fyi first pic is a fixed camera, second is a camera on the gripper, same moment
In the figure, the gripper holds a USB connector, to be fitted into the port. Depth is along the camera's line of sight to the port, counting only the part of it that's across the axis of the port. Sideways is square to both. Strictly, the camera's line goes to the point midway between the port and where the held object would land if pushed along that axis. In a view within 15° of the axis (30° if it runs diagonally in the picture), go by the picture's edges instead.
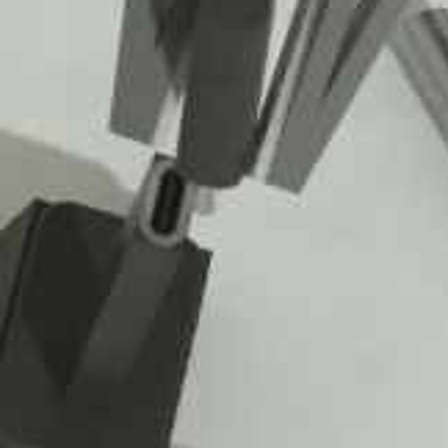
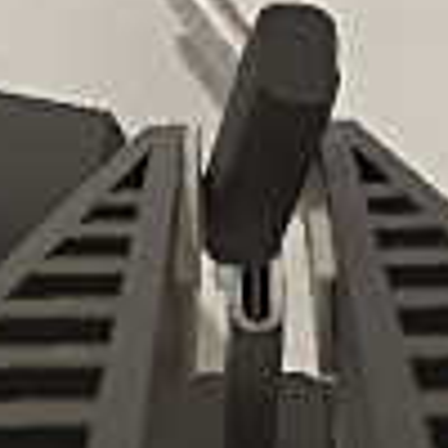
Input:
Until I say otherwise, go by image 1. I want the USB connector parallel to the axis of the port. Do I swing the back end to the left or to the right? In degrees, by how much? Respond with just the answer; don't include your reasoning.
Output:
Right, 9°

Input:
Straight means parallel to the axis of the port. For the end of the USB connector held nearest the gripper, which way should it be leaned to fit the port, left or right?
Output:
right

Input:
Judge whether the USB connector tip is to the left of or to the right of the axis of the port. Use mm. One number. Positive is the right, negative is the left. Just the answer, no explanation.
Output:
3.2

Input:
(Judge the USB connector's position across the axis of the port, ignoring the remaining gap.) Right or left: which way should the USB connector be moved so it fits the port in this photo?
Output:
left

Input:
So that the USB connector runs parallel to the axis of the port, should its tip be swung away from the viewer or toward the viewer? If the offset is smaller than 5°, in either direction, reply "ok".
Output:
ok

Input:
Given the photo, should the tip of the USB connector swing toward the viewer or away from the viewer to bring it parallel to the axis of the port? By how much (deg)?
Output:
Away, 1°
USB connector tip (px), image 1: (209, 185)
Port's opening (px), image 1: (168, 202)
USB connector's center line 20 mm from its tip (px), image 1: (225, 74)
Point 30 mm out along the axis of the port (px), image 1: (233, 57)
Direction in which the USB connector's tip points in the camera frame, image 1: [0.01, 0.61, 0.79]
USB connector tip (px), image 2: (225, 256)
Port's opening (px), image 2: (256, 285)
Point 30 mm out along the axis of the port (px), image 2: (268, 103)
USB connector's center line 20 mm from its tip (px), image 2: (264, 145)
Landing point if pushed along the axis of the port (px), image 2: (224, 285)
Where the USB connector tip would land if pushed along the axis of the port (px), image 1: (197, 210)

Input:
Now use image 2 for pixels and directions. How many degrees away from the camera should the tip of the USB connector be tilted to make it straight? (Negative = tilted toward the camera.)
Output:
-2°

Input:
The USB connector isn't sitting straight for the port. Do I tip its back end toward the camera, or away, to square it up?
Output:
Away
